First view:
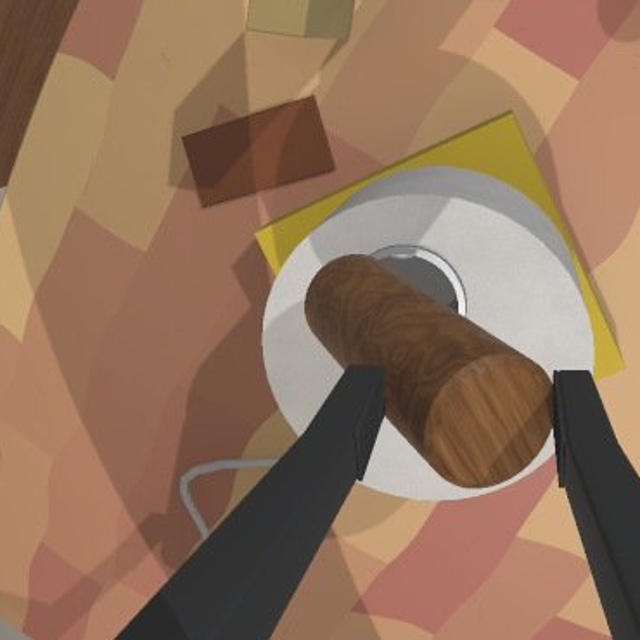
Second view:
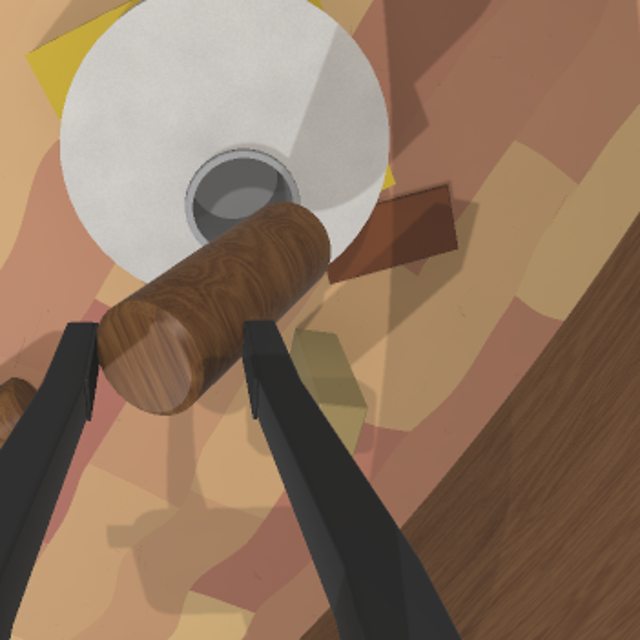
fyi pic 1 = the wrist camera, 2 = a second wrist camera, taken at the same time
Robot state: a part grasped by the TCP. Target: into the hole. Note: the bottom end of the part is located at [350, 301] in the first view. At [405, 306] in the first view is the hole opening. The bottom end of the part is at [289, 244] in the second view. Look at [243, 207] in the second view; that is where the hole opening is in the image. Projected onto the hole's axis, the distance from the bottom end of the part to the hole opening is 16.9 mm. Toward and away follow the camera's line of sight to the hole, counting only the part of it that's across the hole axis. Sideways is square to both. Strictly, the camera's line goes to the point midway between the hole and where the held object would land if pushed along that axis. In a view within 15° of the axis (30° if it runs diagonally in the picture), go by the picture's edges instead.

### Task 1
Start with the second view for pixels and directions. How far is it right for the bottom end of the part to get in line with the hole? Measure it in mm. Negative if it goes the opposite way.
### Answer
-9.8

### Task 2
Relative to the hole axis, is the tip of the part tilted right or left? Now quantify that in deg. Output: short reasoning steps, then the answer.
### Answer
Tip at [289, 244]
50 mm back along its center line: [216, 303]
If it were straight, that would be at [318, 310]
The difference has a component of 93.6 px left
At about 3.9 px/mm, that's 93.6 / 3.9 = 24.0 mm
Its rear end leans asin(24.0 / 50) = 29° that way, so its tip points right
Answer: 29° right

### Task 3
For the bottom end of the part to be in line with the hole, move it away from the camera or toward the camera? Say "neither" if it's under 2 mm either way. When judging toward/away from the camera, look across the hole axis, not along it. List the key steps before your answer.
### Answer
The second view: tip at [289, 244], hole at [243, 207]
The first view: tip at [350, 301], hole at [405, 306]
Let g be the gap along the axis, d the offset away from the second view's camera, and s the offset to the right in the second view
s ≈ 9.8 mm
In the second view it looks 15.3 mm out along the axis: 0.3 g + 0.95 d - 0.06 s = 15.3
In the first view it looks 4.8 mm out along the axis: 0.36 g - 0.67 d + 0.64 s = 4.8
Solving: g = 17.0 mm, d = 11.3 mm
Answer: Toward
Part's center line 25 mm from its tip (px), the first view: [381, 328]
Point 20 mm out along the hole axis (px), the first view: [395, 329]
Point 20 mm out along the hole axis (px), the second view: [249, 226]
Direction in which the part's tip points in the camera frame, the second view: [0.50, -0.37, 0.78]
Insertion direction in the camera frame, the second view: [-0.01, -0.40, 0.92]
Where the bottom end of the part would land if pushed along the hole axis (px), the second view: [282, 227]
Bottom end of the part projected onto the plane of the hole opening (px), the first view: [361, 283]

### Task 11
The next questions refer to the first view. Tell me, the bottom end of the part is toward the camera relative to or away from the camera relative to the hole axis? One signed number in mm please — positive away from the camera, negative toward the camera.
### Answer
-0.1

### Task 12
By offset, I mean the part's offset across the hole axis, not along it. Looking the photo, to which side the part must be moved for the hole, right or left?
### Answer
Right
